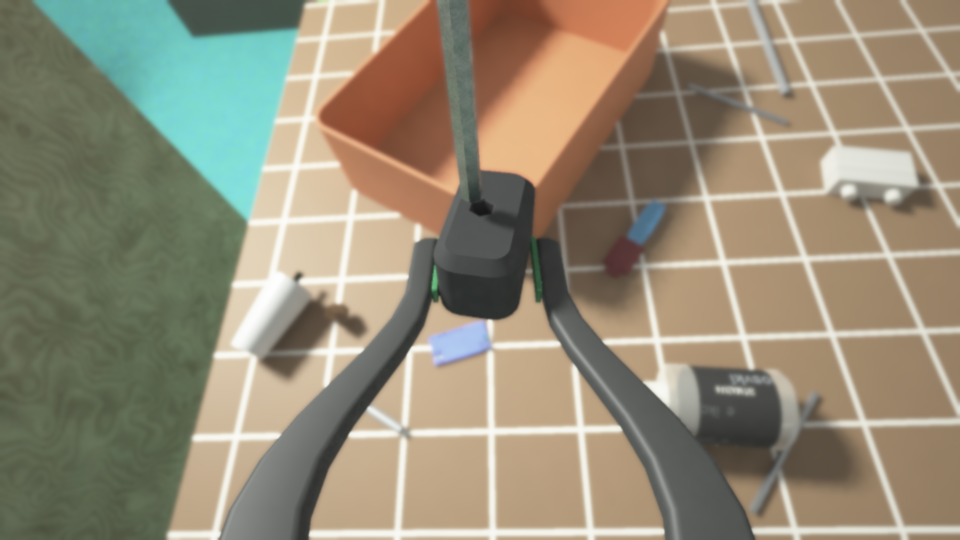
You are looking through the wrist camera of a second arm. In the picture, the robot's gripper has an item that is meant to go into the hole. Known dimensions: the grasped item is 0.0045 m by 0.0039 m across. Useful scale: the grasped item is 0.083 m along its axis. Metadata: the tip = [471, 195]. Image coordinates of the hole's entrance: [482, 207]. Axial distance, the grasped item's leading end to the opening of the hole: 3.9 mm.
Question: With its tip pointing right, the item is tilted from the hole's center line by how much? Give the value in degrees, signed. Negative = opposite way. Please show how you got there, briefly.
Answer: Tip at [471, 195]
30 mm back along its center line: [457, 48]
If it were straight, that would be at [462, 40]
The difference has a component of 5.2 px left
At about 6.69 px/mm, that's 5.2 / 6.69 = 0.8 mm
Its rear end leans asin(0.8 / 30) = 2° that way, so its tip points right
So: 2
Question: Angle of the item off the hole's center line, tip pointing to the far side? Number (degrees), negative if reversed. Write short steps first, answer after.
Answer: Tip at [471, 195]
30 mm back along its center line: [457, 48]
If it were straight, that would be at [462, 40]
The difference has a component of 7.5 px to the near side
At about 2.84 px/mm, that's 7.5 / 2.84 = 2.6 mm
Its rear end leans asin(2.6 / 30) = 5° that way, so its tip points to the far side
So: 5
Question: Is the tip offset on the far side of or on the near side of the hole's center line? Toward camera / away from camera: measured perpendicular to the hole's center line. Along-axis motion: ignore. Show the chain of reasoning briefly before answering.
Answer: Tip at [471, 195], hole at [482, 207]
Gap along the axis ≈ 3.9 mm
Pushed straight in, it lands at [472, 211]
Its miss has a component of 3.0 px to the near side
Scale that way ≈ 3.2 px/mm
Offset = 3.0 / 3.2 = 0.9 mm
So: Near side
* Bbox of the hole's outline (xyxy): [470, 199, 493, 215]
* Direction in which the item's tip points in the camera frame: [0.04, 0.60, 0.80]
